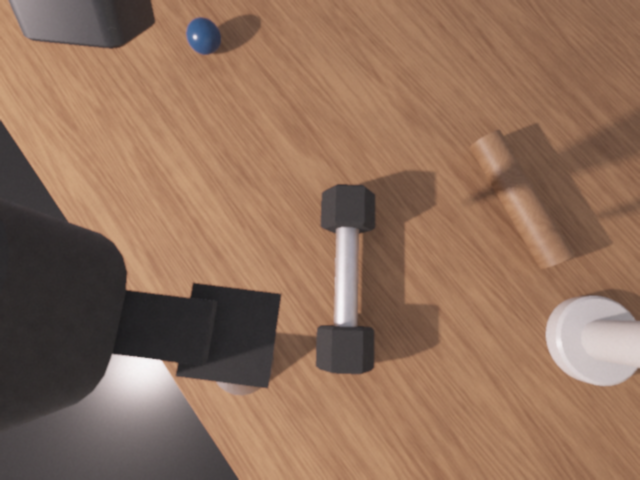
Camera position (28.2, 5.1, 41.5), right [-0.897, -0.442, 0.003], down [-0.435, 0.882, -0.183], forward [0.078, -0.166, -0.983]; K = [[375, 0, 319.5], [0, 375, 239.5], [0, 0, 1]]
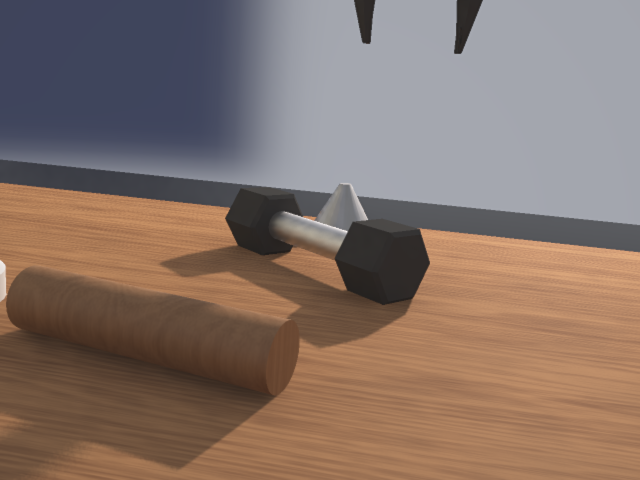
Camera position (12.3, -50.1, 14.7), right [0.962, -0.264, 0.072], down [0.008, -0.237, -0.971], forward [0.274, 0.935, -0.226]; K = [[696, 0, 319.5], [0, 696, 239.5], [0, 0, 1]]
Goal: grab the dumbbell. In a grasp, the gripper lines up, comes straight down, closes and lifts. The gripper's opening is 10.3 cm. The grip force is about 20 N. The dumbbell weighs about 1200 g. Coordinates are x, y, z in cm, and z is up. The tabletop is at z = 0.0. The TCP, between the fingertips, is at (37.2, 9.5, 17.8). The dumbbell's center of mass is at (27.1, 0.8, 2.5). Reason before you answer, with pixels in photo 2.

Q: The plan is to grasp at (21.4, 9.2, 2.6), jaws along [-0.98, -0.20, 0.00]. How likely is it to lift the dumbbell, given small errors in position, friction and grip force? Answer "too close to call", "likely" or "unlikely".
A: Open fingertips: (172, 216) and (284, 213)
Their height above the table: 2.6 cm
Way in: clear.
The fingers overlap it by 2.4 cm from their tips.
They only catch its edge, so the first finger pushes it aside.
Answer: unlikely
